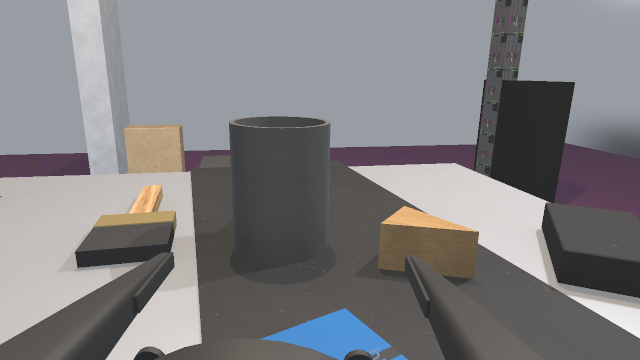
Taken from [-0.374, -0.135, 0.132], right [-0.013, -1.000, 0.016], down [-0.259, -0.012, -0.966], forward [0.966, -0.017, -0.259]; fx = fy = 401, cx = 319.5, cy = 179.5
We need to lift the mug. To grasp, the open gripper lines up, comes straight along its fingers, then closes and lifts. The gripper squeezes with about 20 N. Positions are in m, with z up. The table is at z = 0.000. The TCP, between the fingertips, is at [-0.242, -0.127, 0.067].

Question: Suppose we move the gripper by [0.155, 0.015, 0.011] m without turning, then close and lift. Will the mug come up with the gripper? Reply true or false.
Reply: true

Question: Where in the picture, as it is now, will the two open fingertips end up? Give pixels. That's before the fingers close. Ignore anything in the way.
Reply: [224, 149] and [338, 151]
